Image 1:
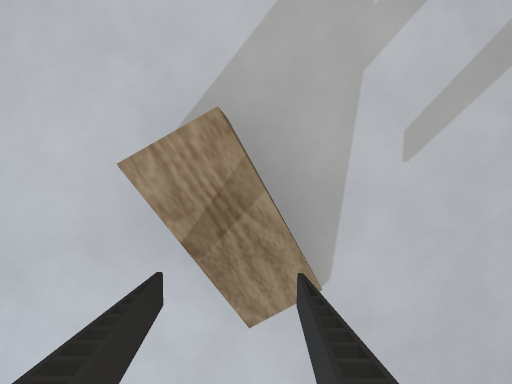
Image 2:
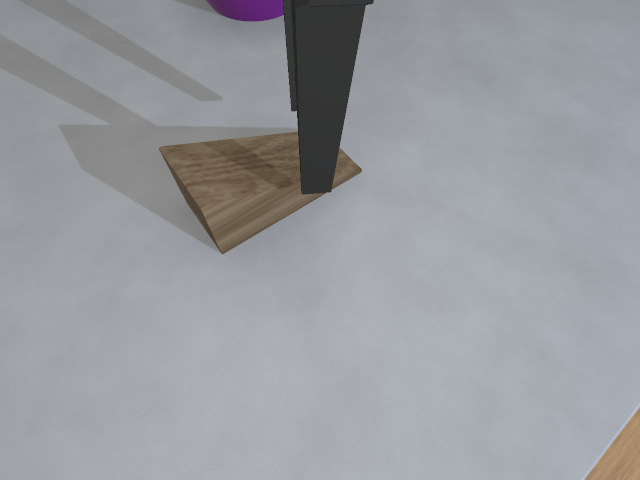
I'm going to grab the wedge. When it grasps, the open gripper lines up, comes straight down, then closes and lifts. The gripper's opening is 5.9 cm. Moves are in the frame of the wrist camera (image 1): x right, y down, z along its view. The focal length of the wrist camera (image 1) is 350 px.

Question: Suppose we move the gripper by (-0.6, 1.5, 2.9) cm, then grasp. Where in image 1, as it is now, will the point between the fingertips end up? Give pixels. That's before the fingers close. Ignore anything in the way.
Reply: (223, 302)

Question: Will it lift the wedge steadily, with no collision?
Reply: No.
